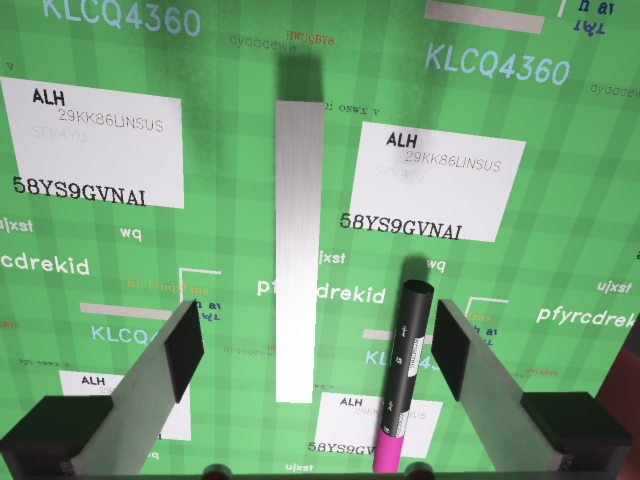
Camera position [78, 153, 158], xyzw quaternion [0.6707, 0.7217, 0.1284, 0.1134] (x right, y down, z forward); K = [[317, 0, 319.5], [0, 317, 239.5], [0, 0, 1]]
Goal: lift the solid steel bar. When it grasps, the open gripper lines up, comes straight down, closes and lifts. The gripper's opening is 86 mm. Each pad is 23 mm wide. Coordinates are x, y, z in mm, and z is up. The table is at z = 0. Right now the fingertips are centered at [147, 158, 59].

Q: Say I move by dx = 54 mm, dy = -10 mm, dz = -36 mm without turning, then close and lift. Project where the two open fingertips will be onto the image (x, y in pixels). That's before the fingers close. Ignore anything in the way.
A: [210, 371] and [372, 370]

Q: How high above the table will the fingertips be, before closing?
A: 23 mm

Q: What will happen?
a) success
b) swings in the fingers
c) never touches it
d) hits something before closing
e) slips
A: c

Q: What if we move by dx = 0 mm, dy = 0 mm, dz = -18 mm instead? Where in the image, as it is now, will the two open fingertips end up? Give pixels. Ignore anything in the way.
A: [215, 302] and [419, 301]

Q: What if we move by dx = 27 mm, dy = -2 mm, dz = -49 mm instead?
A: [231, 315] and [390, 314]
